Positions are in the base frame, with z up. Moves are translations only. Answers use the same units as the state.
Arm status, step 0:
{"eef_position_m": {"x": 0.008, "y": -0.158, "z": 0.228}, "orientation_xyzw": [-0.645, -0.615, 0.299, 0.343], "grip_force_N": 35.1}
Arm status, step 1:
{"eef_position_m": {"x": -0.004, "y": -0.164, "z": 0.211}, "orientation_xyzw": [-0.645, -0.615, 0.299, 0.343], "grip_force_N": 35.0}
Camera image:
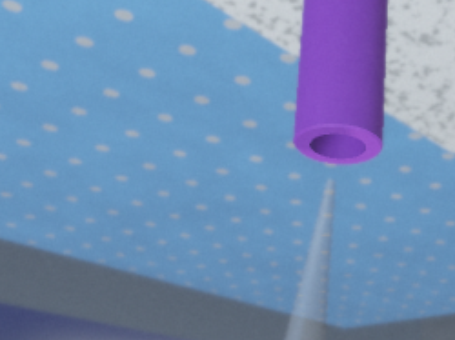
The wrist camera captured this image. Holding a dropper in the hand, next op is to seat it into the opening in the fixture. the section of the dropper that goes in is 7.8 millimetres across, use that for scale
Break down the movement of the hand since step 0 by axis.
{"x": -0.012, "y": -0.006, "z": -0.017}
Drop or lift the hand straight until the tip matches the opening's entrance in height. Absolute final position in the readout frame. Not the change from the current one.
{"x": -0.004, "y": -0.164, "z": 0.204}
